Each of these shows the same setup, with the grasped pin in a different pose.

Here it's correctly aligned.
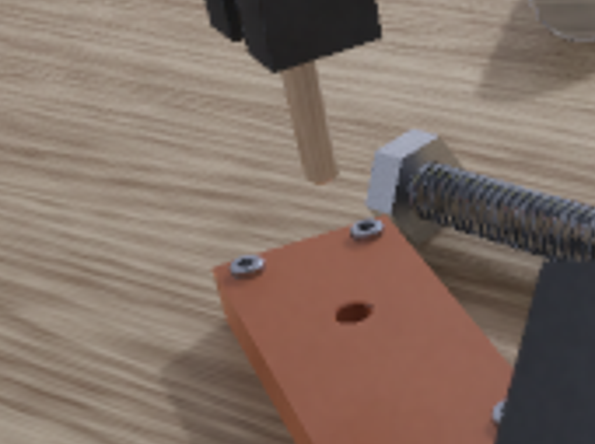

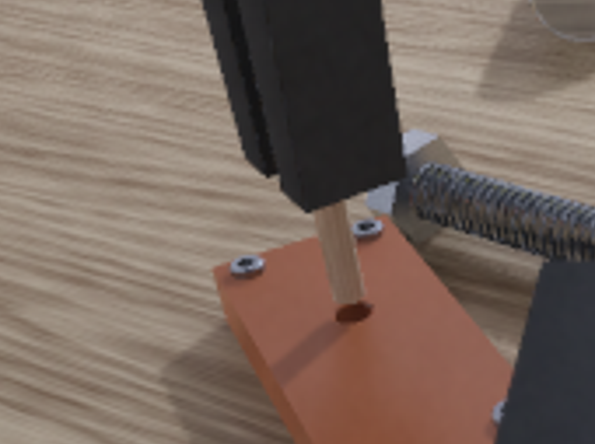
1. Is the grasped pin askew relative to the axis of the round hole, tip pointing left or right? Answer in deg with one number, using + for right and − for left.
0
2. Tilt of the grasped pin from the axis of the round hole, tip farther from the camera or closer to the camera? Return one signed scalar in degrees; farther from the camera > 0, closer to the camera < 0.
0
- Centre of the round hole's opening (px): (352, 312)
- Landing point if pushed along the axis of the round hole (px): (352, 312)

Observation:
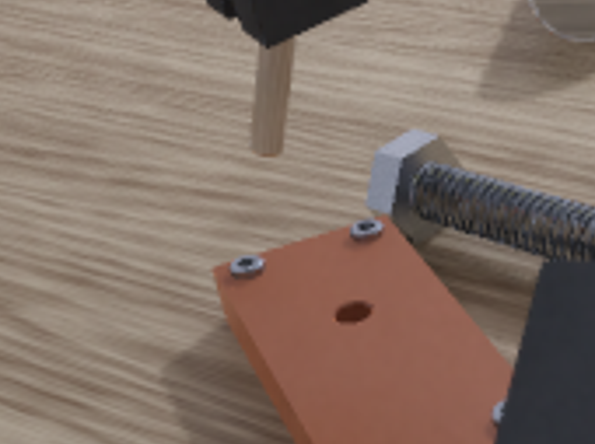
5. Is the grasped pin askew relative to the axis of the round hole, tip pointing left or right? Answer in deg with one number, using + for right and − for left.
-19
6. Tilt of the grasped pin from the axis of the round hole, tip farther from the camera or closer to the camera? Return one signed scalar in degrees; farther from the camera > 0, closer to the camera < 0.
-6
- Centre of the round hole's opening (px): (352, 312)
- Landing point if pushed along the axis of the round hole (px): (300, 297)

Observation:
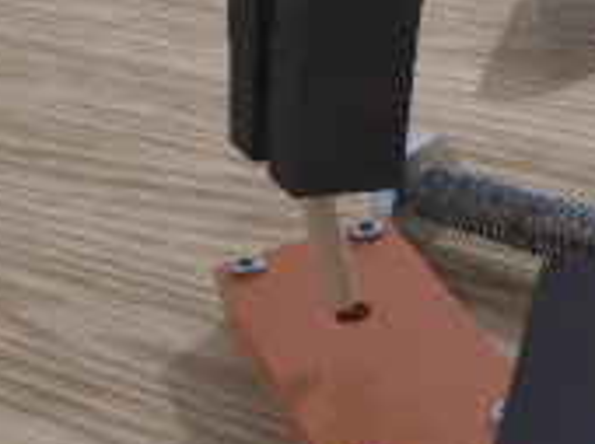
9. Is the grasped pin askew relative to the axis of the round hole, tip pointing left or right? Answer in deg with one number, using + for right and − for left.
0
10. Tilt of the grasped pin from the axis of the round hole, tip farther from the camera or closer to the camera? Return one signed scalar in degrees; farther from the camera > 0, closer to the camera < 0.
-3
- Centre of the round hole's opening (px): (352, 312)
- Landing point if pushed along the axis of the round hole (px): (350, 341)

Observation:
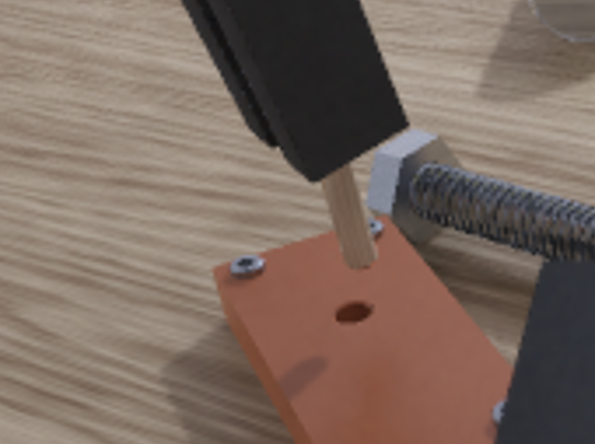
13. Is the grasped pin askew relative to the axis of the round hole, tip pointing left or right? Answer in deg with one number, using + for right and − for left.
4
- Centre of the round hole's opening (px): (352, 312)
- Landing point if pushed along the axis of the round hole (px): (373, 313)

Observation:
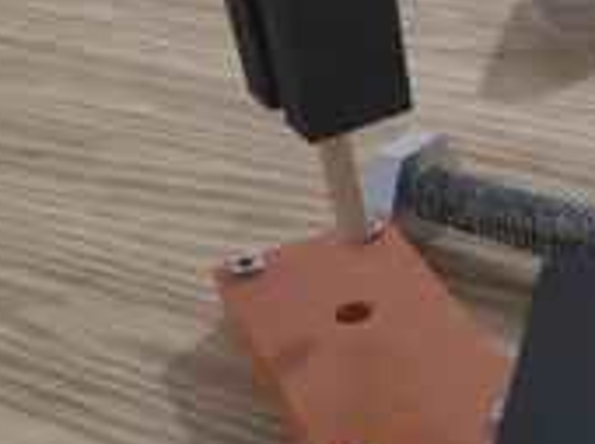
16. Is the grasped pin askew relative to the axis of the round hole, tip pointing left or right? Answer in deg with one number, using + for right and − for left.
0
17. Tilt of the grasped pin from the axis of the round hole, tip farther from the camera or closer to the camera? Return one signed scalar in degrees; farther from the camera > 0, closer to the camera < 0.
-2
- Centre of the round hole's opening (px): (352, 312)
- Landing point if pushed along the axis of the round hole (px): (367, 292)

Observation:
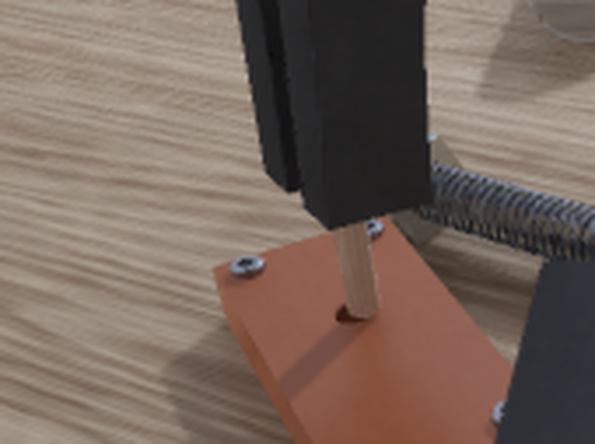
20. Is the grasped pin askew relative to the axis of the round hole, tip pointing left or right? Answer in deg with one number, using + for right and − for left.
-1
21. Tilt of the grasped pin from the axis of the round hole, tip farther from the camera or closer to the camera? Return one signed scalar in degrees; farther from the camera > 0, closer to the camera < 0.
6
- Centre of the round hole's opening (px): (352, 312)
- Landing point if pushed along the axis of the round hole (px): (365, 313)

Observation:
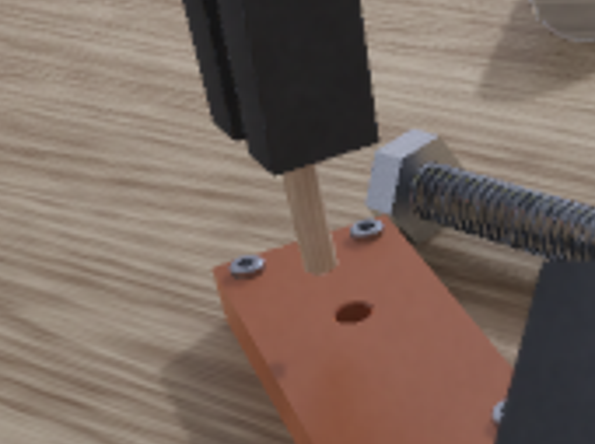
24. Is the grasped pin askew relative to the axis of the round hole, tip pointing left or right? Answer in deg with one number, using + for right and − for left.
0
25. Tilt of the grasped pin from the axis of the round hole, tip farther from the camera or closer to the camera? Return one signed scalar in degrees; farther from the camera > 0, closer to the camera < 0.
0
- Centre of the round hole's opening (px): (352, 312)
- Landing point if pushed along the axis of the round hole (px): (333, 319)
